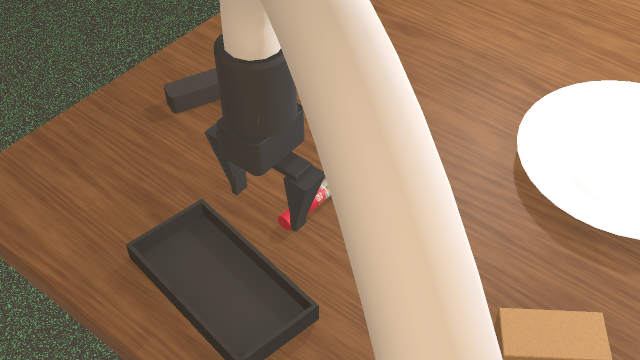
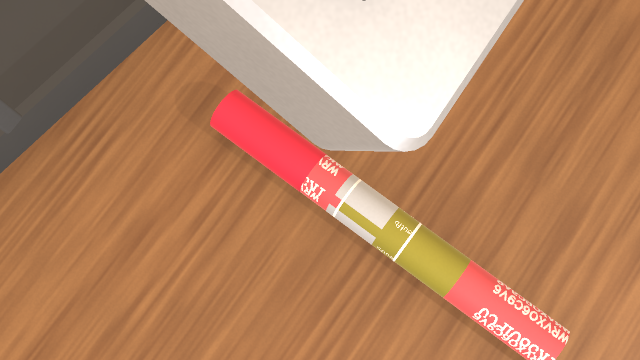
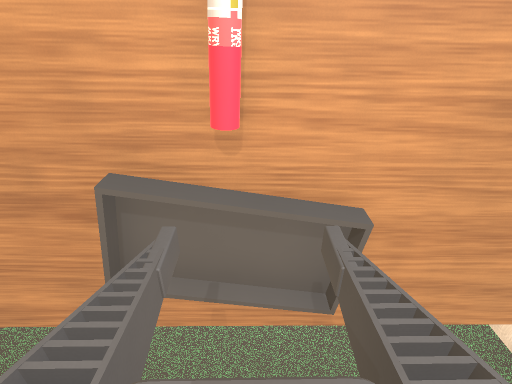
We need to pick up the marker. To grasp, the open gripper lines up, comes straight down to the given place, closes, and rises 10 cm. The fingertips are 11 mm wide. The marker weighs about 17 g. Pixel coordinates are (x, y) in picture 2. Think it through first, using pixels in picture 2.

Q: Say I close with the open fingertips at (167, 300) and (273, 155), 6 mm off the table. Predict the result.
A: Way in: a finger hits the marker at (260, 129).
Answer: A finger hits the marker on the way in.
